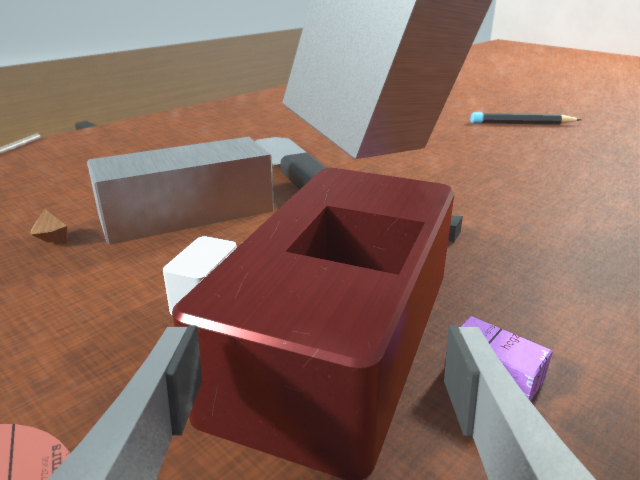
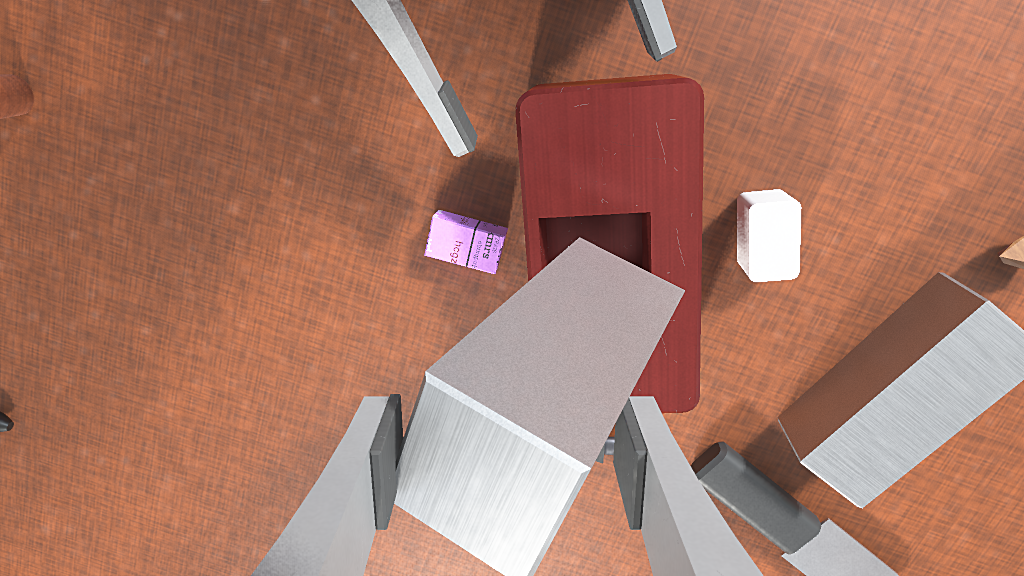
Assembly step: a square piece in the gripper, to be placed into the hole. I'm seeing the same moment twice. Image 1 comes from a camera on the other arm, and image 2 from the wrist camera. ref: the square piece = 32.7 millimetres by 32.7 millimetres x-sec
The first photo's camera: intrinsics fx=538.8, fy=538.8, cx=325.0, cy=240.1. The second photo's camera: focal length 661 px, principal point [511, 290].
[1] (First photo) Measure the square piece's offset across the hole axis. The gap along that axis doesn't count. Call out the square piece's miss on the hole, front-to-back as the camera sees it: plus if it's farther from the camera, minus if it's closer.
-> +2.0 mm

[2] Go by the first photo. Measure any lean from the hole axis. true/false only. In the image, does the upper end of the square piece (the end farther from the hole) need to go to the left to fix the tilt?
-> true

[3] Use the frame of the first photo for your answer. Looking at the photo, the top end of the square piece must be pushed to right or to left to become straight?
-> left

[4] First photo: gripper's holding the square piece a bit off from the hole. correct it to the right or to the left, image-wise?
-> to the right

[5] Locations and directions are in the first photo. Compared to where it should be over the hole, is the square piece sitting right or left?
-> left

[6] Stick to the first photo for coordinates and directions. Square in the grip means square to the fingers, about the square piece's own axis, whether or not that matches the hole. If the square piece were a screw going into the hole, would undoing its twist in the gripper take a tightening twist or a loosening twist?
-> It would take a loosening twist of 20 degrees.

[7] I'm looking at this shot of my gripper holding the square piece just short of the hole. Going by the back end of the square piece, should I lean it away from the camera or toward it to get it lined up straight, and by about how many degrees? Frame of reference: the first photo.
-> Away from the camera, 5°

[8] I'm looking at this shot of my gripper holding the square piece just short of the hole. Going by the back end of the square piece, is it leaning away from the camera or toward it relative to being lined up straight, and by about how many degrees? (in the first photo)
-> Toward the camera, 5°

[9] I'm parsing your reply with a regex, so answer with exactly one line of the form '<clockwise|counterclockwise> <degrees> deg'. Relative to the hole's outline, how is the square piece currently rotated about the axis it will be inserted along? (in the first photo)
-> clockwise 25 deg

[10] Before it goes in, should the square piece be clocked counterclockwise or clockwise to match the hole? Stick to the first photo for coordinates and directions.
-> counterclockwise
